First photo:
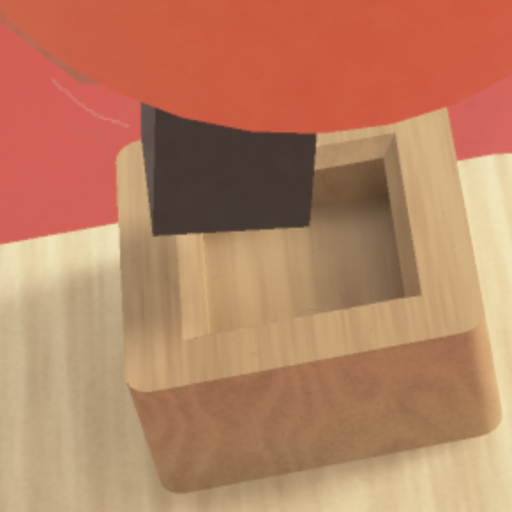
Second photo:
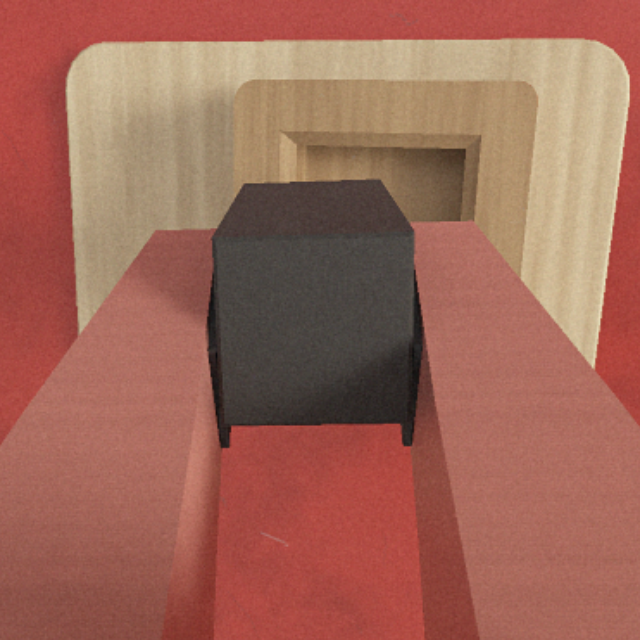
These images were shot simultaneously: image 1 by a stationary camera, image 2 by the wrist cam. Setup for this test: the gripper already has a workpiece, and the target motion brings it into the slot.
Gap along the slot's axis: 11.1 mm
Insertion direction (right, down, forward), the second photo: [0.28, -0.32, 0.91]
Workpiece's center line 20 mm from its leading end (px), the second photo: x=313, y=279
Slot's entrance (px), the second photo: x=372, y=234
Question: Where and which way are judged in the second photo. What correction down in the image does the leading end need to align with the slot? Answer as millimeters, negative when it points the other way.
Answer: -0.5
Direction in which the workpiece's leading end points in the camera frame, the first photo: [-0.15, 0.74, 0.65]
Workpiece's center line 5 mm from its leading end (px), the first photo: x=225, y=148
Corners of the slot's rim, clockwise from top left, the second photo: x=293, y=145, x=465, y=149, x=451, y=322, x=289, y=310
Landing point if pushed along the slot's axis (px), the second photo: x=329, y=236
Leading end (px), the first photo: x=223, y=179
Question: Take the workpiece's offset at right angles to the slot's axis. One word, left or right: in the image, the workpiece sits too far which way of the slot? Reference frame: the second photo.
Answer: left
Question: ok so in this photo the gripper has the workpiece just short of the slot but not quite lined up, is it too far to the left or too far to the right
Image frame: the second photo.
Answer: too far to the left
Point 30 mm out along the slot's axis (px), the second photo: x=330, y=273
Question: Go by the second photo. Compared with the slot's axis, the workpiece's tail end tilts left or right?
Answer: Right
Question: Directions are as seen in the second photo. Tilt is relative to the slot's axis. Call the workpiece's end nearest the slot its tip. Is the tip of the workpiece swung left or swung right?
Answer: It's swung left.
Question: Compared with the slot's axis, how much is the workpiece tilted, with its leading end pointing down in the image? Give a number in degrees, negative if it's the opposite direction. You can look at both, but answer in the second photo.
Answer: 0
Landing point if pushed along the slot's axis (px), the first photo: x=241, y=245
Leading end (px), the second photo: x=312, y=248
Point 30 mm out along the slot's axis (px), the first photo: x=247, y=45
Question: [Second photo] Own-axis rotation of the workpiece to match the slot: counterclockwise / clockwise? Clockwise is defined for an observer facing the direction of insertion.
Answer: Clockwise
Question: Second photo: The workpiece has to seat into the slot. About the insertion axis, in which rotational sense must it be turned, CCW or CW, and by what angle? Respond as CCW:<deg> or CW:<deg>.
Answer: CW:2
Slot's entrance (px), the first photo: x=293, y=232
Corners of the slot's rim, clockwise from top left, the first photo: x=189, y=181, x=381, y=146, x=402, y=286, x=199, y=324
